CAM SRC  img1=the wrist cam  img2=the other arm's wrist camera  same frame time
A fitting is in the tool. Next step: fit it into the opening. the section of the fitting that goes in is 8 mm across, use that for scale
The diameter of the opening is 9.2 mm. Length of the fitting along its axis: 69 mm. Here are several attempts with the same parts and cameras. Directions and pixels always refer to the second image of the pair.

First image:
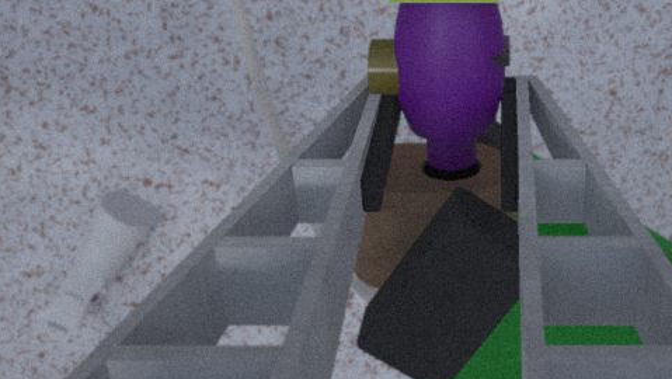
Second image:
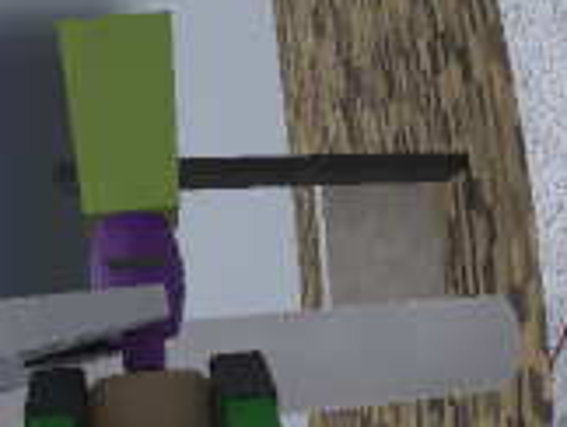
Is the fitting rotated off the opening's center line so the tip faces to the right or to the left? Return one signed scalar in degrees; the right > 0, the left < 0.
0
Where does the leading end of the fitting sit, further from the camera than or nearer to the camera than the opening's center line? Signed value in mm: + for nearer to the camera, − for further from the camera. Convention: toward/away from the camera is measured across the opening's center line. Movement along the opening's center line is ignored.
0.0
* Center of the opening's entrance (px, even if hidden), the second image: (146, 377)
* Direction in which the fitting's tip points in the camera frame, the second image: [0.07, 0.95, -0.31]

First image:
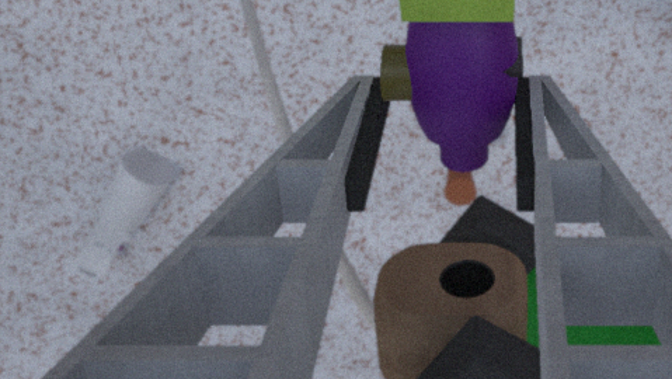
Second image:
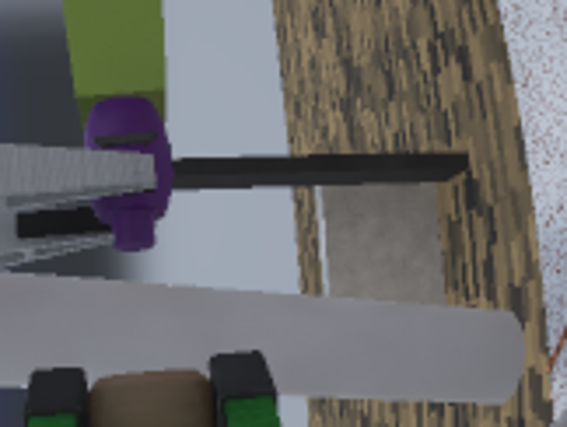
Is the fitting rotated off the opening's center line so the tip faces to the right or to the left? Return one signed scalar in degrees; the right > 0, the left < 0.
0
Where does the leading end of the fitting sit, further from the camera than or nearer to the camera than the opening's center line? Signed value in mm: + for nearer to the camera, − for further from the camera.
0.0
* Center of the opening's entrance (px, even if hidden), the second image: (146, 377)
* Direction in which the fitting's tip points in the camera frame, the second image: [0.07, 0.95, -0.31]

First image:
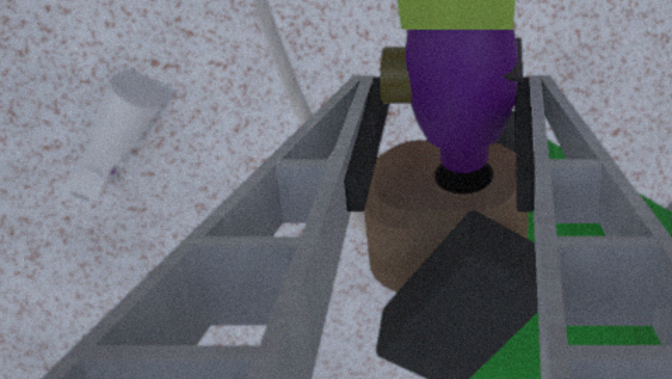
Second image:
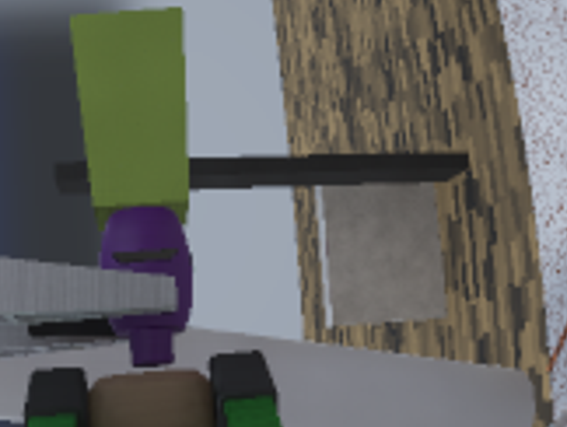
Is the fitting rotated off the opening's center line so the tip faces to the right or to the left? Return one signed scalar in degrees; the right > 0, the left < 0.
-1
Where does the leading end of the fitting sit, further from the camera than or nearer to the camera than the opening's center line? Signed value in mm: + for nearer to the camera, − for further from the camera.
0.0
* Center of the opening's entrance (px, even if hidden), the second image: (146, 377)
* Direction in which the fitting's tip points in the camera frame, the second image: [0.06, 0.95, -0.32]

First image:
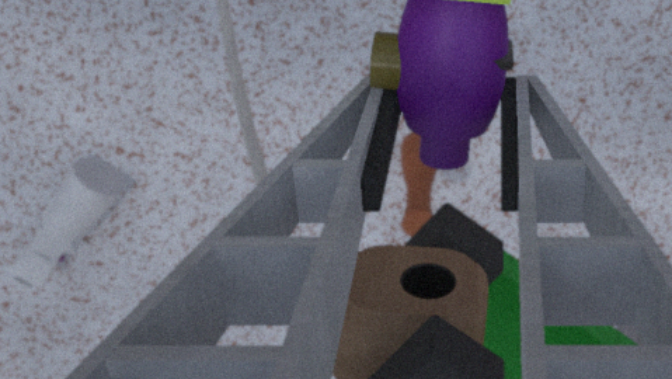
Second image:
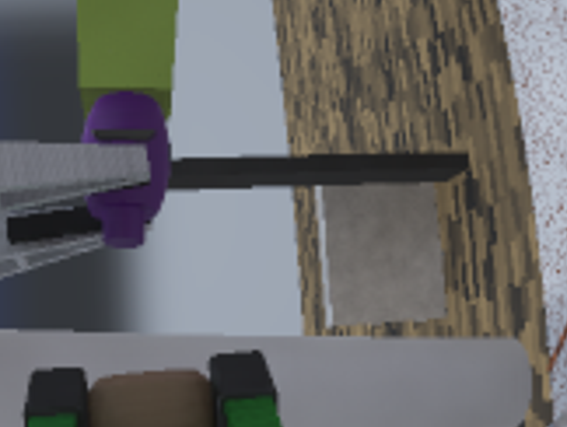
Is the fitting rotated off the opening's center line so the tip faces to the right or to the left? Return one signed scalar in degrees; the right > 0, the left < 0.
-6
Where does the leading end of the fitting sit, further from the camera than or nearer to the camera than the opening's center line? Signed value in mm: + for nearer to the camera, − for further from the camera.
1.1
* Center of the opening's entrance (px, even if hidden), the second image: (146, 377)
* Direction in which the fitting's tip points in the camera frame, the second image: [-0.03, 0.95, -0.30]

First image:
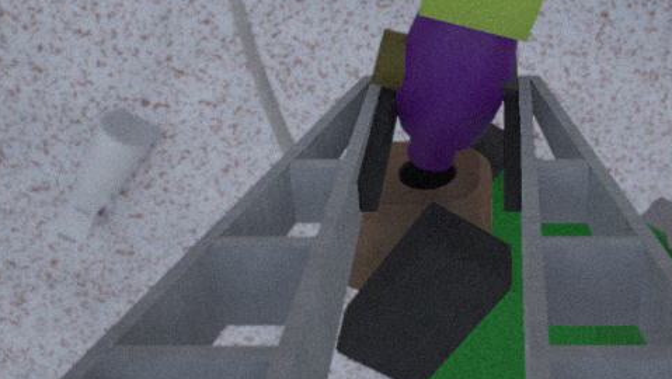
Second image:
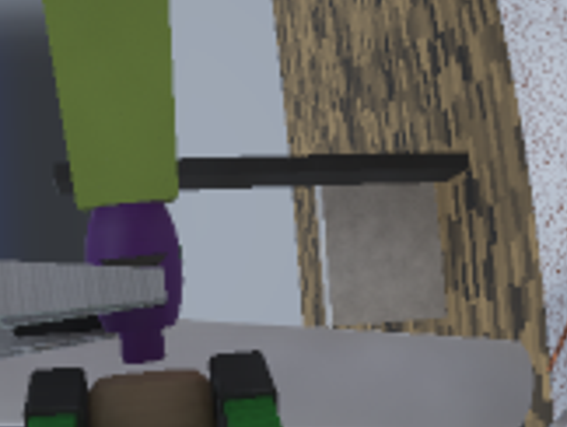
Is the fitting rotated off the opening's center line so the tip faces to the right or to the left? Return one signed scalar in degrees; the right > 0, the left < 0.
1
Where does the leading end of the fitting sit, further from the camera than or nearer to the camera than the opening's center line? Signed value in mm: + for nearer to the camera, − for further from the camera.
0.5
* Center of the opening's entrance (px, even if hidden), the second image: (146, 377)
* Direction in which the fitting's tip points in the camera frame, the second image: [0.10, 0.99, -0.04]

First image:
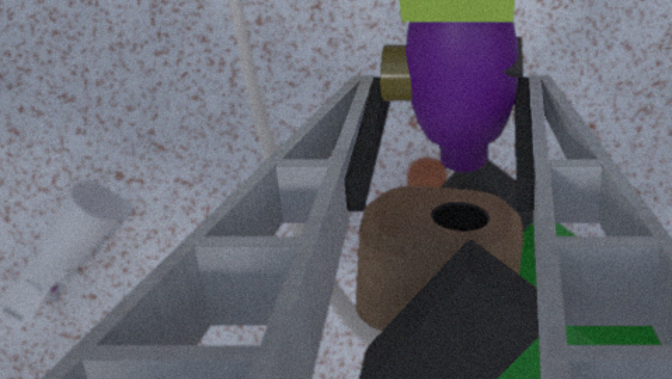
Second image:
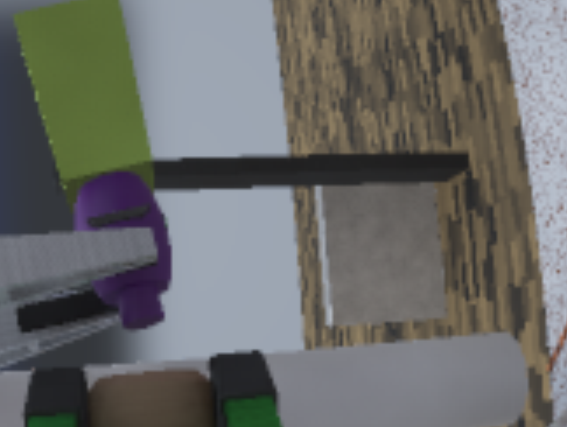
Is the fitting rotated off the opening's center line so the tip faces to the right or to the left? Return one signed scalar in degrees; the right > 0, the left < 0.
9
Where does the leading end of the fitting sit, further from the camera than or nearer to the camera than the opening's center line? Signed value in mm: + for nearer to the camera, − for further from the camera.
-0.2
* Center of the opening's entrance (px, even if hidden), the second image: (146, 377)
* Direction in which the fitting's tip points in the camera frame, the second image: [0.22, 0.89, -0.40]
